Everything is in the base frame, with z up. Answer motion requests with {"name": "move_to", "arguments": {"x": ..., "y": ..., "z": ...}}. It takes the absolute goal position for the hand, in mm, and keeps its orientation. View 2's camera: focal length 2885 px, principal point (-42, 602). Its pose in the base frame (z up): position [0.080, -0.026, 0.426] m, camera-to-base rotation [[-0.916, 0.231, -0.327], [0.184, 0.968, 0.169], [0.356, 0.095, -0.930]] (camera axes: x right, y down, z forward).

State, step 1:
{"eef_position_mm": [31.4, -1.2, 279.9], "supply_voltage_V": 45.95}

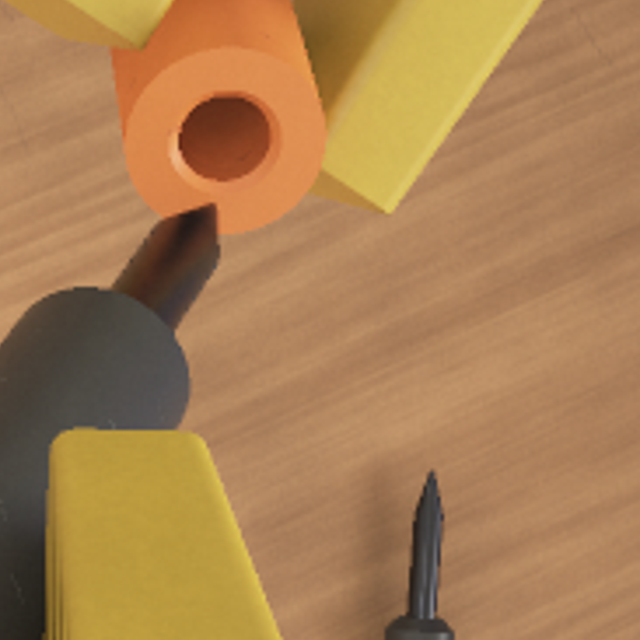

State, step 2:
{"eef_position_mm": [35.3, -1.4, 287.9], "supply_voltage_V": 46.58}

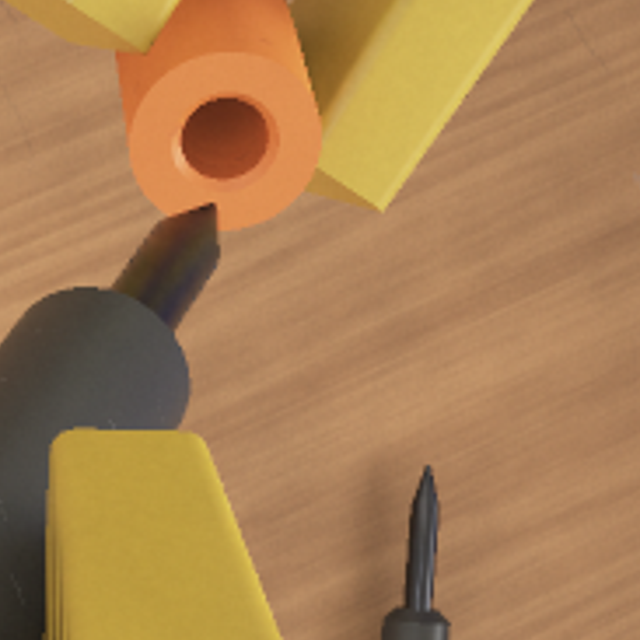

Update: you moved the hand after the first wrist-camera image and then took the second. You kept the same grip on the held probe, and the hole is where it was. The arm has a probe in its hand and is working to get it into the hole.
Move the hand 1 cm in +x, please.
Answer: {"name": "move_to", "arguments": {"x": 45.3, "y": -1.4, "z": 287.9}}
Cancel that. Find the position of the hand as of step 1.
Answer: [31.4, -1.2, 279.9]
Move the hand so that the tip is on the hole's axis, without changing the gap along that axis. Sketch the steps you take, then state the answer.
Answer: Now at [35.3, -1.4, 287.9]
Move by [-1.4, -0.5, 0.9]
x: 35.3 - 1.4 = 33.9
y: -1.4 - 0.5 = -1.9
z: 287.9 + 0.9 = 288.8
Final answer: {"name": "move_to", "arguments": {"x": 33.9, "y": -1.9, "z": 288.8}}
